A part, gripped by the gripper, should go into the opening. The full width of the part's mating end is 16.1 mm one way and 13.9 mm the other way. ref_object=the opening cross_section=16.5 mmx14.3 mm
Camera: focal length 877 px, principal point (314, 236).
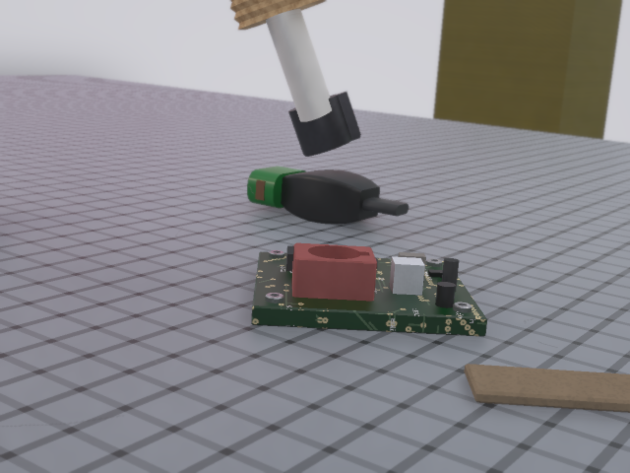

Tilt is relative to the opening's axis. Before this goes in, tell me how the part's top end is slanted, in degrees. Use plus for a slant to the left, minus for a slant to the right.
+23°

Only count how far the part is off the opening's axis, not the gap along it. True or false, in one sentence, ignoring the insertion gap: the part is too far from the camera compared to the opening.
True, it is too far from the camera.

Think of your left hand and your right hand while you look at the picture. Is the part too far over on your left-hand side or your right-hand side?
It's too far over on the left-hand side.

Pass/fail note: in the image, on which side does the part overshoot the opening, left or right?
Left

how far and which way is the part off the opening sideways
3.4 mm left
